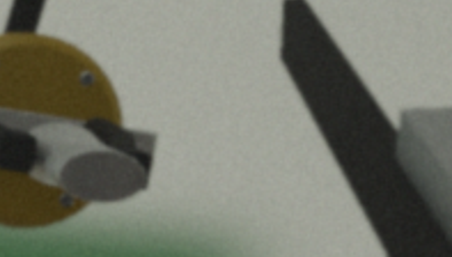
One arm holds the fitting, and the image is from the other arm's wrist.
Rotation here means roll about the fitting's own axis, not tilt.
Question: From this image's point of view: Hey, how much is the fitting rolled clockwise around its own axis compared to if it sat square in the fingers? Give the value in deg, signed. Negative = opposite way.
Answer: -5
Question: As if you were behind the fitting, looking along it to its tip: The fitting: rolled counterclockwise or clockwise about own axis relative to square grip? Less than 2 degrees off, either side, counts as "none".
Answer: Clockwise
